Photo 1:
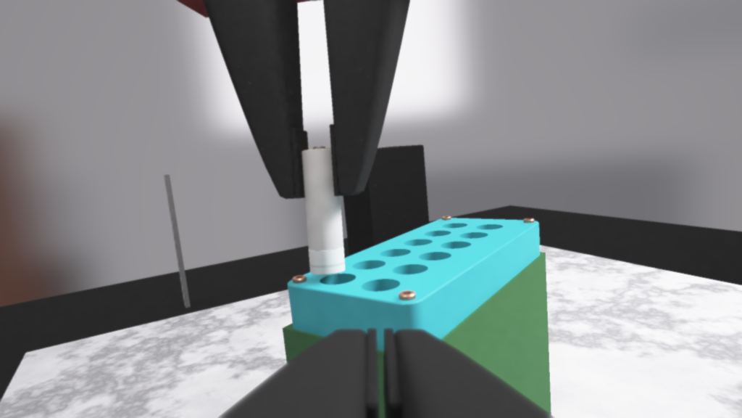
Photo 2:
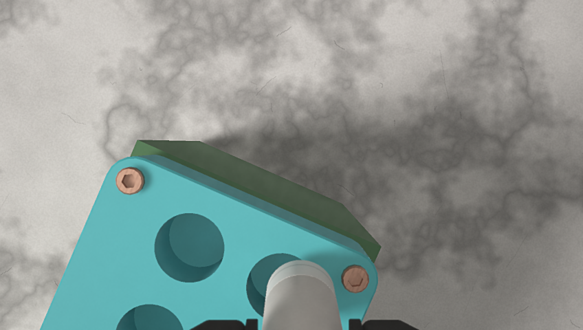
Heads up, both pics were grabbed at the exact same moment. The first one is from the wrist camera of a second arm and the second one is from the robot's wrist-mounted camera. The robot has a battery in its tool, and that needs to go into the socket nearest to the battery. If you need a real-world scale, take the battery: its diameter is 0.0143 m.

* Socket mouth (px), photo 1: (337, 278)
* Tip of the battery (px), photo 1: (327, 271)
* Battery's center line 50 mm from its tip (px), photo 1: (319, 149)
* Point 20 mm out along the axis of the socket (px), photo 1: (332, 231)
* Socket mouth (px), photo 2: (281, 287)
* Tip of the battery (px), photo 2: (300, 292)
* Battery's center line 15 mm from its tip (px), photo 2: (301, 320)
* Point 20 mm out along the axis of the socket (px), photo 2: (279, 314)
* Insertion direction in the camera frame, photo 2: [-0.01, -0.04, 1.00]
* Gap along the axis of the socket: 3 mm
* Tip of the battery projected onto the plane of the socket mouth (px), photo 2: (300, 288)
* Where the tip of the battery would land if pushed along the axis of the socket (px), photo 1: (328, 278)
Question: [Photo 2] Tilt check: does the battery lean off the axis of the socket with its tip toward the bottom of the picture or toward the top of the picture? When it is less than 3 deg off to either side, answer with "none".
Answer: Up
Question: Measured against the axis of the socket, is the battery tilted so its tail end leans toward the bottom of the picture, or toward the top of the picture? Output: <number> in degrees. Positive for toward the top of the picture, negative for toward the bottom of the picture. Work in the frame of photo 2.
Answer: -6
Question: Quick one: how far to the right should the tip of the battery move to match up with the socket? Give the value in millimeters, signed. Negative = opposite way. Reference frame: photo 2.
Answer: -4
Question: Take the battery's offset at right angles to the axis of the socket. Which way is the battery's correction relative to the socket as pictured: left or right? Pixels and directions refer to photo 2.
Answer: Left
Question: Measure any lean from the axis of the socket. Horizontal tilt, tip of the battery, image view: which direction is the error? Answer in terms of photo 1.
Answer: Left
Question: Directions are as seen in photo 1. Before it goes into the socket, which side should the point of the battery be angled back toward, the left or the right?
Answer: It should be angled back toward the right.
